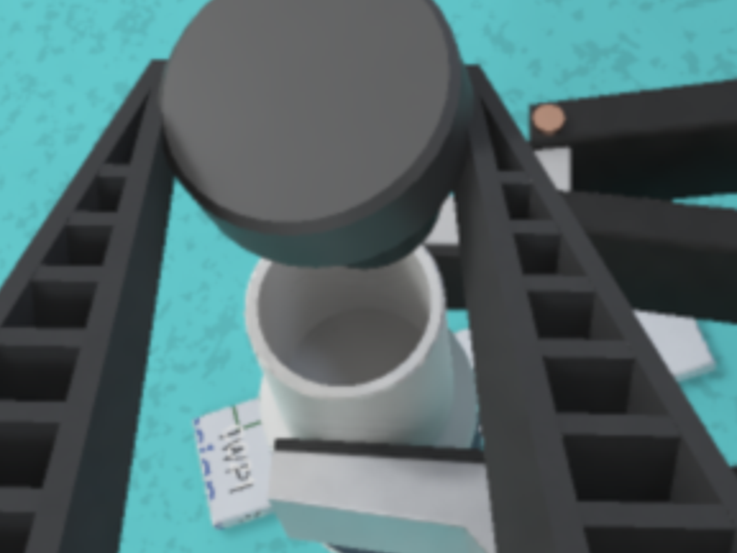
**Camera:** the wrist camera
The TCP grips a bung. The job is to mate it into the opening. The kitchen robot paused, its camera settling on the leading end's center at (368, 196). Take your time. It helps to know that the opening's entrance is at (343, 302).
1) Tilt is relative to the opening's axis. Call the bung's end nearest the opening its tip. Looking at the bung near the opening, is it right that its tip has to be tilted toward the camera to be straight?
Yes
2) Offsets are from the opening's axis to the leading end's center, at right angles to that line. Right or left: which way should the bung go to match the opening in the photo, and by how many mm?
Left, 5.9 mm
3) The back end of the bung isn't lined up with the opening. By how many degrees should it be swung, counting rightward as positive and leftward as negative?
+9°
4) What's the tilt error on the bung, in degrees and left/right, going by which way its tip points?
9° right
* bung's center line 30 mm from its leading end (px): (302, 83)
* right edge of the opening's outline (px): (429, 283)
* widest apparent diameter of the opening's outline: 175 px
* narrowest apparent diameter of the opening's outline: 162 px
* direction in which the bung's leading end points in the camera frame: [0.27, 0.49, 0.83]
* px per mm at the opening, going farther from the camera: 6.9
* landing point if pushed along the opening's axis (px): (385, 289)
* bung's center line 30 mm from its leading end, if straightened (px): (342, 57)
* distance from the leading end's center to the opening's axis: 5.9 mm
